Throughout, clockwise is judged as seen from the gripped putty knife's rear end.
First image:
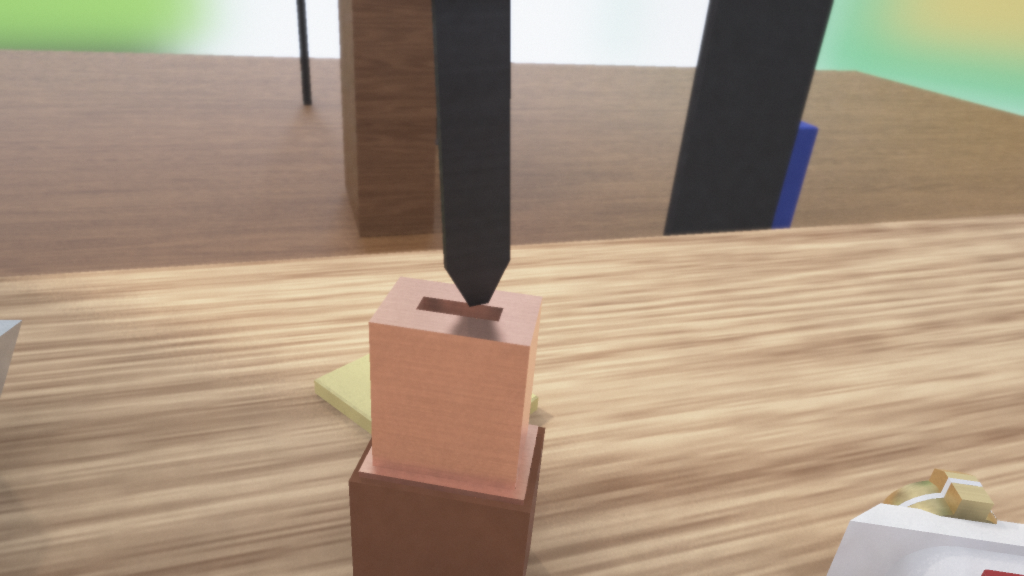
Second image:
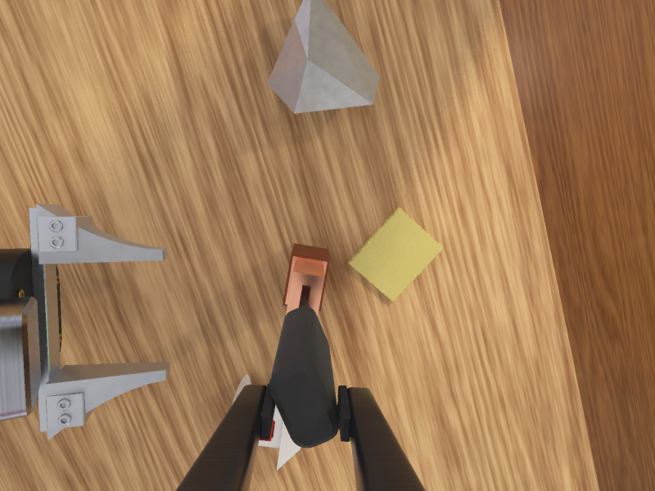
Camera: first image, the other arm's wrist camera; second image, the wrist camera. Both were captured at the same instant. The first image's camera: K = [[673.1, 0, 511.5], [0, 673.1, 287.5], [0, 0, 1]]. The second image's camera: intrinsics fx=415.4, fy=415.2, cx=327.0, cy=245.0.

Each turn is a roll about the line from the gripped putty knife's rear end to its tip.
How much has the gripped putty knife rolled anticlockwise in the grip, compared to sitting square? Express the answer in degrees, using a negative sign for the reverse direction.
24.9

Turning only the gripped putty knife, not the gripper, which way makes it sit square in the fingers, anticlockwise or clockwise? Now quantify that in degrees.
24.9 deg clockwise
